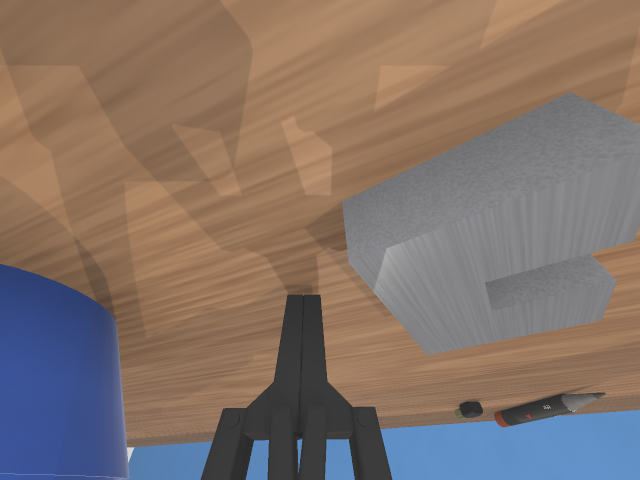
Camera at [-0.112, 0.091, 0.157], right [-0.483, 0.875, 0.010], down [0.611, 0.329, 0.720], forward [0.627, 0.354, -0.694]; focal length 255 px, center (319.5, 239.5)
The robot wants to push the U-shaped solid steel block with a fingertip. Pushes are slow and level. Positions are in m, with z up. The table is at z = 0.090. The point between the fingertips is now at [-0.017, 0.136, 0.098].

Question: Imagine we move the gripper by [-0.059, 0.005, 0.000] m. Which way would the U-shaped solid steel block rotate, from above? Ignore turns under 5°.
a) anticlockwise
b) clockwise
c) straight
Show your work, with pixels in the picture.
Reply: The push goes from [304, 304] to [402, 225].
In the picture, it goes mostly right.
The center of mass is at [470, 265]. Projected to the push's height, it's at [464, 254].
The push's line passes above the center of mass.
Pushing right, above the center of mass, turns it clockwise.
Answer: b

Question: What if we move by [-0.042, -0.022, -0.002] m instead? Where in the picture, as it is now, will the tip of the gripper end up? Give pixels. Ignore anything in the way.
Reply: [300, 225]
